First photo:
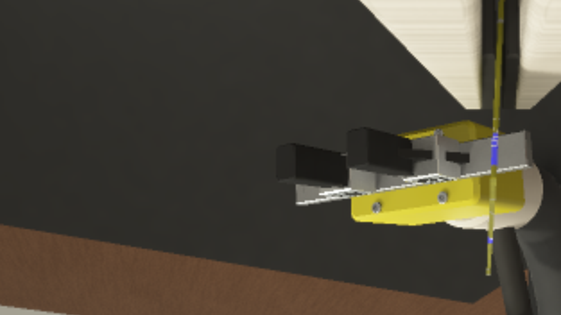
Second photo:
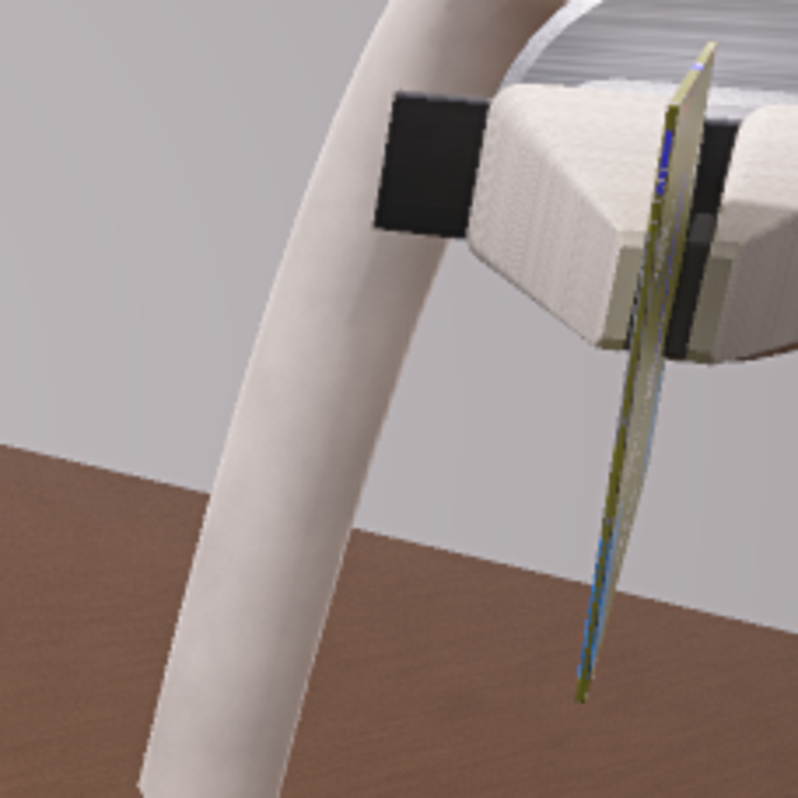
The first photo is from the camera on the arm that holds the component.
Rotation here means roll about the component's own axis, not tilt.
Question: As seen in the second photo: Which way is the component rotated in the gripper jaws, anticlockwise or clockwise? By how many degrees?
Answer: 3° anticlockwise

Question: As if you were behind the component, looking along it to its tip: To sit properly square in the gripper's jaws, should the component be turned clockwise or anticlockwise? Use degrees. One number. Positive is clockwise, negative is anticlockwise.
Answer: -3

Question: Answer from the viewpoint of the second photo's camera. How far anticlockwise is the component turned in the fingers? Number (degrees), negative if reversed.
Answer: 3

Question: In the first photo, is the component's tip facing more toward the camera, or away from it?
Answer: away
